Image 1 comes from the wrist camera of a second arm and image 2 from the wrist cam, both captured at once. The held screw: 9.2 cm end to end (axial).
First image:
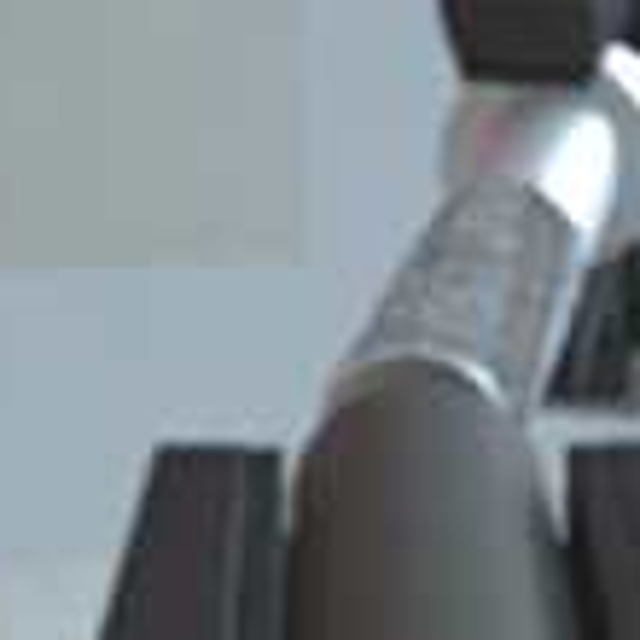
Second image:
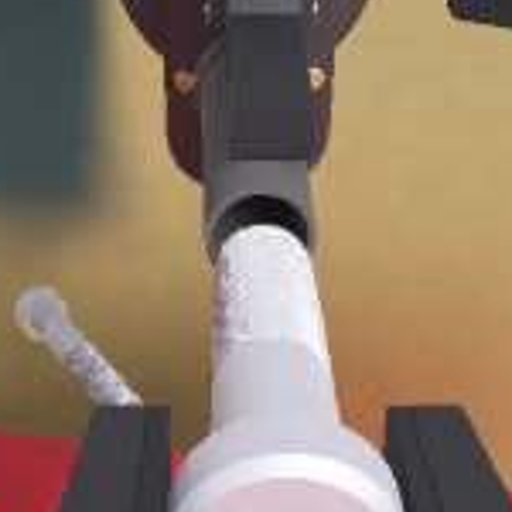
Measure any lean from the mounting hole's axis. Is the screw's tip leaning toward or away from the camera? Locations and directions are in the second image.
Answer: It's leaning away from the camera.
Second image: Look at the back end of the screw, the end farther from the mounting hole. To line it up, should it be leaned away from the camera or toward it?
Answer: Away
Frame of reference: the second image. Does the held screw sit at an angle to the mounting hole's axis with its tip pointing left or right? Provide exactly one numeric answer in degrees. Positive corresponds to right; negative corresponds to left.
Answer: 0
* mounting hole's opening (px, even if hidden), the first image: (418, 502)
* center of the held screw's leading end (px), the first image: (412, 444)
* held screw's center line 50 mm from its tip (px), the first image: (507, 249)
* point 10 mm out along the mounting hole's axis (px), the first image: (413, 446)
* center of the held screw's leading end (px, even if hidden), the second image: (262, 272)
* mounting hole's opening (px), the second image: (260, 239)
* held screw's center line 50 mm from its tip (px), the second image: (272, 398)
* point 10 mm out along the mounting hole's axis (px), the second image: (262, 270)
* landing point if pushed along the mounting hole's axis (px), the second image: (260, 239)
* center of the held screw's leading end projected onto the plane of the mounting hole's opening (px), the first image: (417, 502)
